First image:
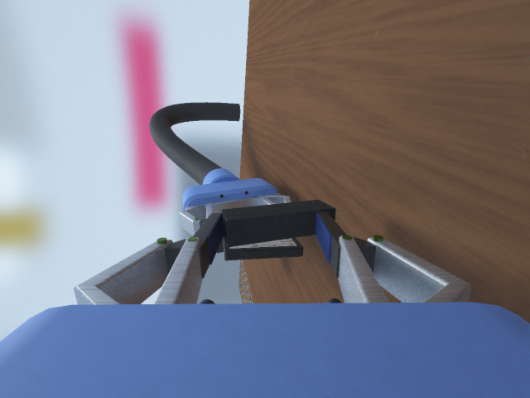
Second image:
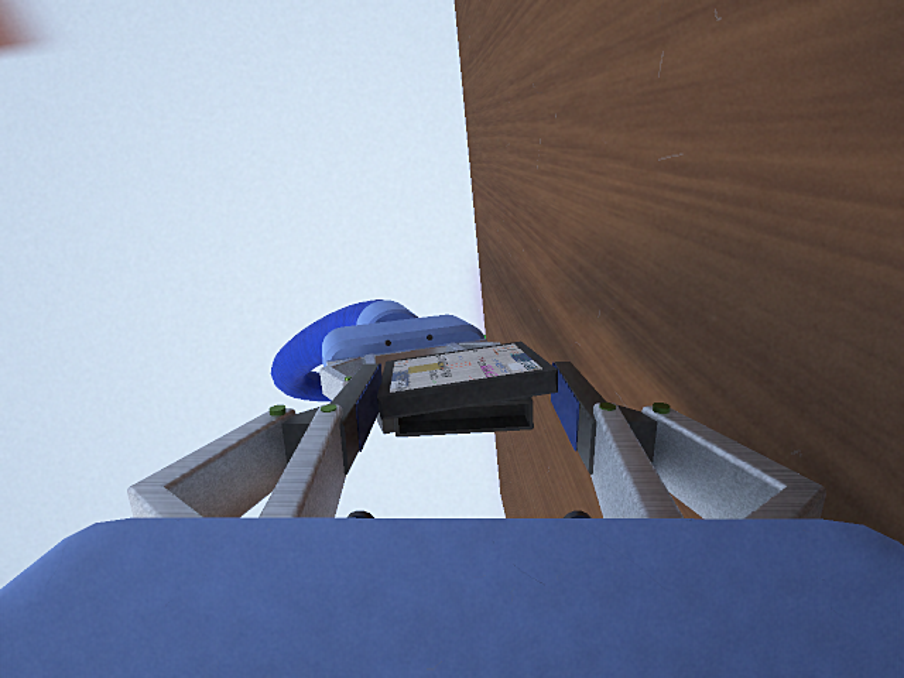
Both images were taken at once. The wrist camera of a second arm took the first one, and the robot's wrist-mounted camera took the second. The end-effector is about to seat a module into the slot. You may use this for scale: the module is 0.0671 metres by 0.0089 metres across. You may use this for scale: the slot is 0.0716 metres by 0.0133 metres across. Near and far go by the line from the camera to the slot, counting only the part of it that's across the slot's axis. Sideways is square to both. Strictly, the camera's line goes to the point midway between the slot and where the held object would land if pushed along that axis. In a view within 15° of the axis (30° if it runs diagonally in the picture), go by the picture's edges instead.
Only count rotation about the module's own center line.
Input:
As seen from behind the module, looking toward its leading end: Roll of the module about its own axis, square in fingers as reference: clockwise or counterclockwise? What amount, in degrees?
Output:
counterclockwise, 7°
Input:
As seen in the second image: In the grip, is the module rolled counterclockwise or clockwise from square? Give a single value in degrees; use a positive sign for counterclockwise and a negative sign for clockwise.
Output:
+7
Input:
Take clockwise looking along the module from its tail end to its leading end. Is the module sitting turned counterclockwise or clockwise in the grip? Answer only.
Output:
counterclockwise
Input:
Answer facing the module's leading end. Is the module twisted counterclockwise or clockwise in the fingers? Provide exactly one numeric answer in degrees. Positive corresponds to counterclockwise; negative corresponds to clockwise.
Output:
-7
